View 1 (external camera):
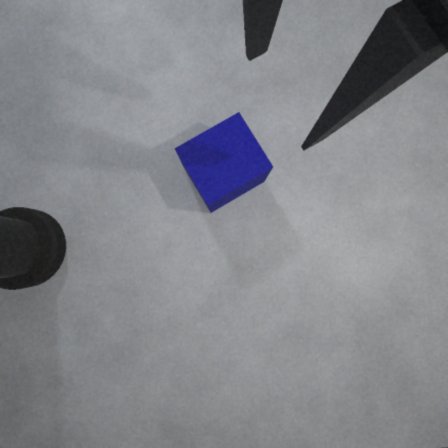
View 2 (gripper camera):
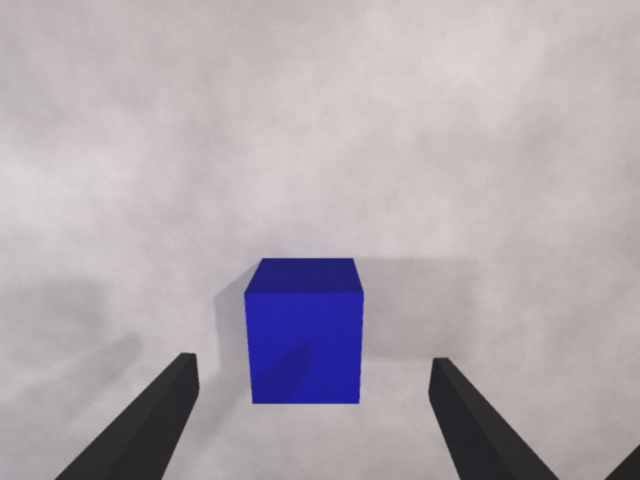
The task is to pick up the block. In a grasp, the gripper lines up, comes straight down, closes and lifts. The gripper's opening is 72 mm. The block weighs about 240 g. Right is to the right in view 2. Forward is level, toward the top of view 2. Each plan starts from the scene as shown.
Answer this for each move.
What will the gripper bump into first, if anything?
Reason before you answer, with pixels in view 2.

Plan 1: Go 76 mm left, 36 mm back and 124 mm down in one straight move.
Path of the gripper's tip: (314, 373) to (212, 296)
Height above the table: 129 mm to 4 mm
After 87 mm, a finger hits the block at (302, 306).
Answer: The block

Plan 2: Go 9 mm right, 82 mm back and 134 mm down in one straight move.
Path of the gripper's tip: (314, 373) to (328, 343)
Height above the table: 129 mm to -6 mm
After 85 mm, a finger hits the block at (262, 359).
Answer: The block
